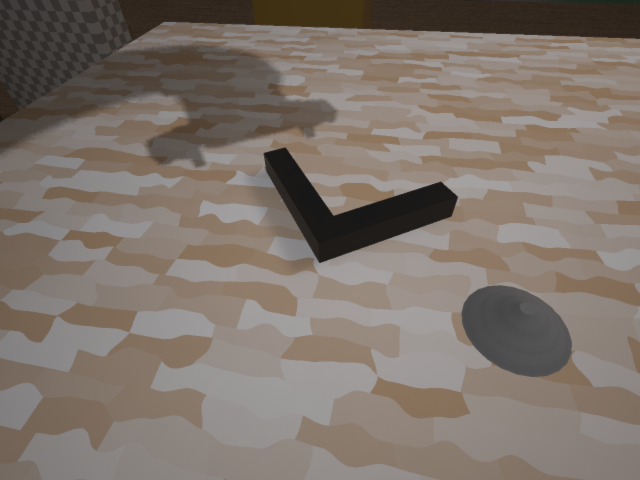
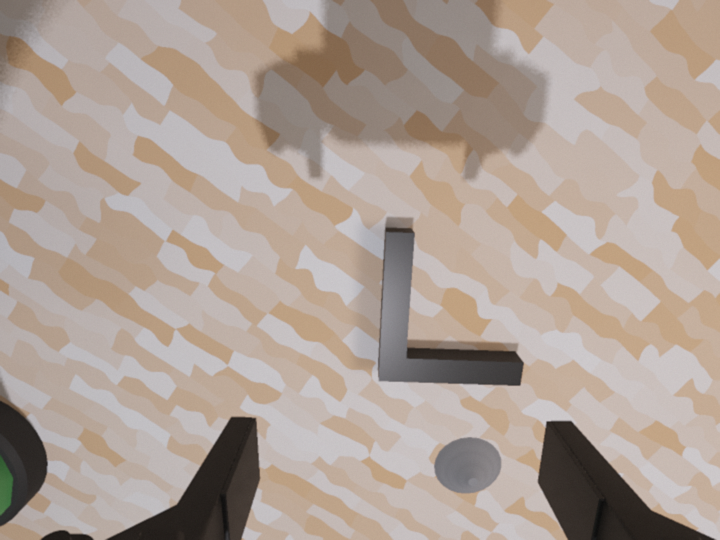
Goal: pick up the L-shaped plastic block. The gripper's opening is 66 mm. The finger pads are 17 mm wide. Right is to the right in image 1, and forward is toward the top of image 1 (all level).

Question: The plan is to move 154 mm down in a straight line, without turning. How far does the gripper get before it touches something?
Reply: About 143 mm
